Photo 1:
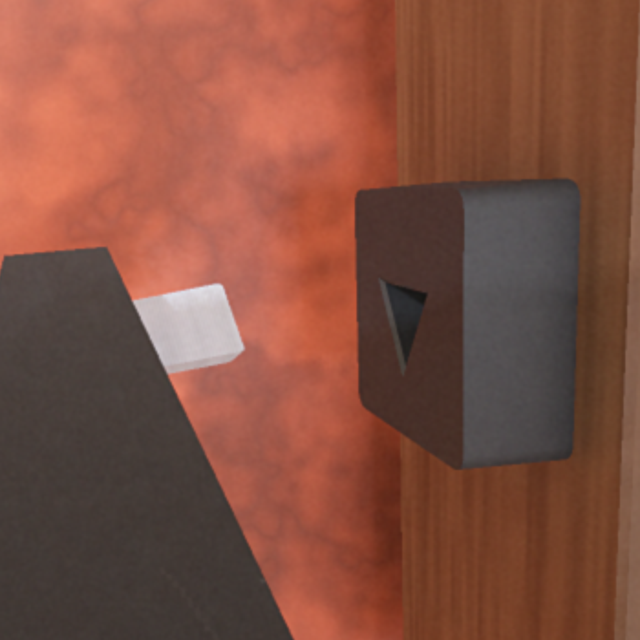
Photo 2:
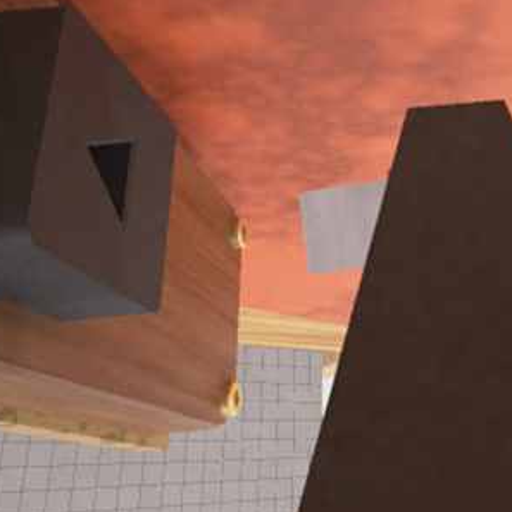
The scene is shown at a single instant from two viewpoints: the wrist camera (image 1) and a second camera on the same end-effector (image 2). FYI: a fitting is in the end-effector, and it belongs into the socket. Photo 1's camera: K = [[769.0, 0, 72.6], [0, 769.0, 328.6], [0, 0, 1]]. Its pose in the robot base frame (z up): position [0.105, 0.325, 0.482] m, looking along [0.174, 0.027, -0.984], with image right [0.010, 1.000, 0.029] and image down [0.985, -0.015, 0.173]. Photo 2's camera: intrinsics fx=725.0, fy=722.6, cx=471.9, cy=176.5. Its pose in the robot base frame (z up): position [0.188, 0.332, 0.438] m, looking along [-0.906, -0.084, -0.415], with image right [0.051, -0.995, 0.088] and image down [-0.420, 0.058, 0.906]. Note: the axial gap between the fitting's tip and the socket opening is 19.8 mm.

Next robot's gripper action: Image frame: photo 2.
Swing the fitting's tail end 4.0° toward the bottom of the picture and 5.2° to the far side, pivoting on its tip. Twist it 40.3° counterclockwise, as seen from its tail end. Move the fitting 8.3 mm toward the top of the picture and 2.0 mm to the far side. Then push it straight in.
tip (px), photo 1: (232, 331)
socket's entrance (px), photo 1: (402, 315)
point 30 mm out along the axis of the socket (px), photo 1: (118, 341)
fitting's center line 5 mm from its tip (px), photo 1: (180, 341)
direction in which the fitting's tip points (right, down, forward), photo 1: [0.98, -0.19, -0.03]
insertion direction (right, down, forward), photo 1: [1.00, -0.09, 0.01]
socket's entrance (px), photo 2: (117, 171)
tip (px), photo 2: (310, 234)
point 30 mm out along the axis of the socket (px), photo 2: (404, 145)
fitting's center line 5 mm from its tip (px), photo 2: (358, 226)
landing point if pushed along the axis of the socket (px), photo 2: (115, 251)
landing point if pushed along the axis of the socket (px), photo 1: (441, 312)
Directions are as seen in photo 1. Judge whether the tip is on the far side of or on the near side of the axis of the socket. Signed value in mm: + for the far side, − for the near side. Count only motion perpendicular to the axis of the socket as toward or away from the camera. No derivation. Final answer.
-8.5
